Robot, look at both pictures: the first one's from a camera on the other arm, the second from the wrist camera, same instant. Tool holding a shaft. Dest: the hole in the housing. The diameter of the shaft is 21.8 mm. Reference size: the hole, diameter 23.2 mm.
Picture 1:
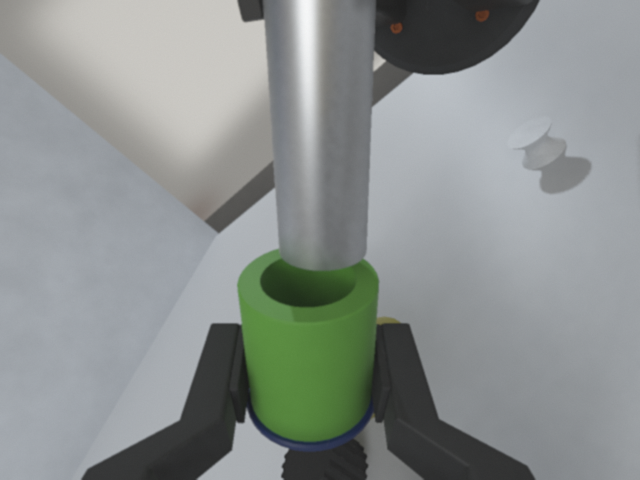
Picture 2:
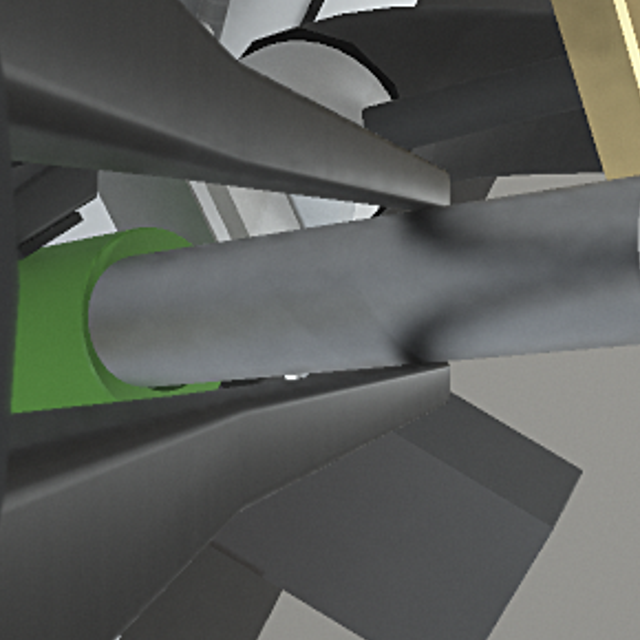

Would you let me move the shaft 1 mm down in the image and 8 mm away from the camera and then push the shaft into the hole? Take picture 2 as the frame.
Not yet. Tilt the shaft's rear end 3 deg away from the camera, pivoting on its tip. Then make that move, and push it straight in.
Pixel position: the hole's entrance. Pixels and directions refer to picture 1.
[308, 277]
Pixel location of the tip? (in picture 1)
[322, 249]
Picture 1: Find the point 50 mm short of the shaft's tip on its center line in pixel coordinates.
[319, 23]
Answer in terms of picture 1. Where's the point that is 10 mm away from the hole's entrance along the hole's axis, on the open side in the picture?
[307, 241]
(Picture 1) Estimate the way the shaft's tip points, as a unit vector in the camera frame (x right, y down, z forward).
[0.02, 0.90, 0.43]
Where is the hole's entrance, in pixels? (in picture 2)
[162, 324]
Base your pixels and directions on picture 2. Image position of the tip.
[145, 321]
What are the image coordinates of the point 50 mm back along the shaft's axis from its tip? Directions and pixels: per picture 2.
[393, 290]
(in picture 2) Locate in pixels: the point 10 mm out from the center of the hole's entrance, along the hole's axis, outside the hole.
[207, 317]
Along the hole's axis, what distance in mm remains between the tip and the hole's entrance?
4 mm
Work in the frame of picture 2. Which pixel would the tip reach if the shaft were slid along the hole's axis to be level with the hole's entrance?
[127, 323]
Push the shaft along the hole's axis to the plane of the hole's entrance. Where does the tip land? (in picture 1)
[323, 262]
